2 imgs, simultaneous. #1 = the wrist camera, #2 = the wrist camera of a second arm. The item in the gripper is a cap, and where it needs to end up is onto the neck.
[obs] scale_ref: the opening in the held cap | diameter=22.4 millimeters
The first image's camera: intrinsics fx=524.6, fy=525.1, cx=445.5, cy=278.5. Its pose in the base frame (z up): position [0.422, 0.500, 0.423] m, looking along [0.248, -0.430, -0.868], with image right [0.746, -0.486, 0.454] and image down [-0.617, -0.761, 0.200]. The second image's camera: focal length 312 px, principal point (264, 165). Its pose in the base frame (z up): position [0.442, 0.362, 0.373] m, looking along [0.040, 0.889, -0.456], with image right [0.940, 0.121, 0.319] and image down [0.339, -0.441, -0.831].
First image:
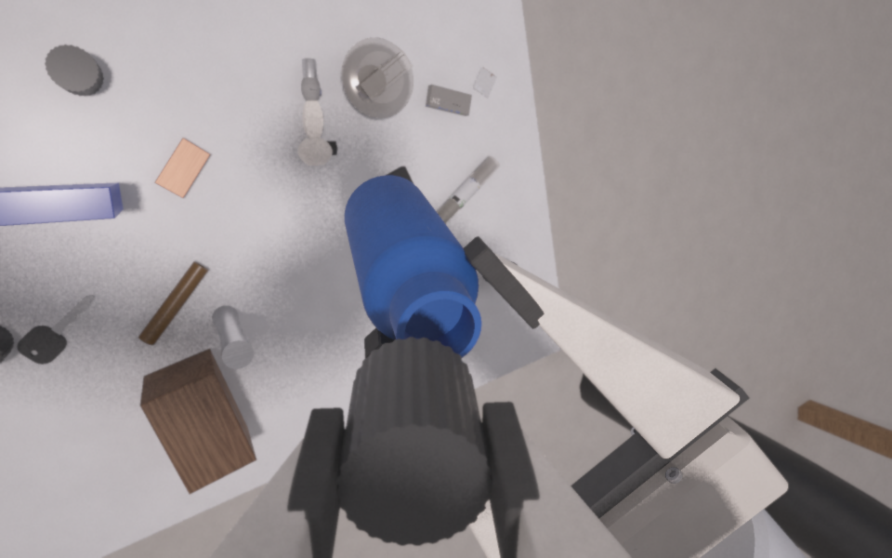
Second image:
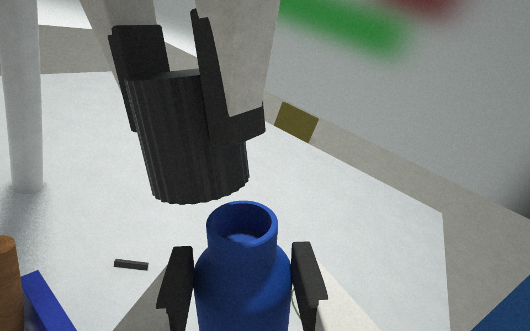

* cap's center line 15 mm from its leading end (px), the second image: (192, 128)
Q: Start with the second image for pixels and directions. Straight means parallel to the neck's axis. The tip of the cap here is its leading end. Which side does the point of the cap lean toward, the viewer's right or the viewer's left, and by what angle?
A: The viewer's right, 5°
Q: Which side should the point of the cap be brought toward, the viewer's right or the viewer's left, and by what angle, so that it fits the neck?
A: The viewer's left, 5°
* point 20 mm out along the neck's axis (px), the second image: (241, 162)
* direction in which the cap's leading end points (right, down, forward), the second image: [0.09, 0.93, 0.36]
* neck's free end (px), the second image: (242, 220)
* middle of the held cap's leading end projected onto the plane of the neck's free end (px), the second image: (205, 218)
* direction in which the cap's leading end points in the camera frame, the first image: [-0.07, -0.38, 0.92]
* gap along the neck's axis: 13 mm
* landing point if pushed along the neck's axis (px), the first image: (403, 357)
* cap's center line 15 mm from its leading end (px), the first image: (414, 434)
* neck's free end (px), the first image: (440, 331)
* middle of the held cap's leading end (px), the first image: (413, 390)
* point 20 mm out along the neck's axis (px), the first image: (462, 379)
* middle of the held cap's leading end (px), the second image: (201, 181)
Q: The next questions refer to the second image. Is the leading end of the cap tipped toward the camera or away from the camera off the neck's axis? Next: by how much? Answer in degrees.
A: toward, 9°
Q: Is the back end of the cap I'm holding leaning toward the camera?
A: No.
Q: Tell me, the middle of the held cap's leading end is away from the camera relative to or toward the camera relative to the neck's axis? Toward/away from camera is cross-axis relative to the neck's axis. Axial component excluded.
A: away
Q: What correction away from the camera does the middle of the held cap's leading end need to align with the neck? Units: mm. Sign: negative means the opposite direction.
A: -2
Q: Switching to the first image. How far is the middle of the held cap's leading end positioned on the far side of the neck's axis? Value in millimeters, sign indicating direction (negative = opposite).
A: 3
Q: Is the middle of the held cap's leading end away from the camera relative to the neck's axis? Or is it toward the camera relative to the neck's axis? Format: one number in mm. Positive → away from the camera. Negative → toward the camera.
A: 3
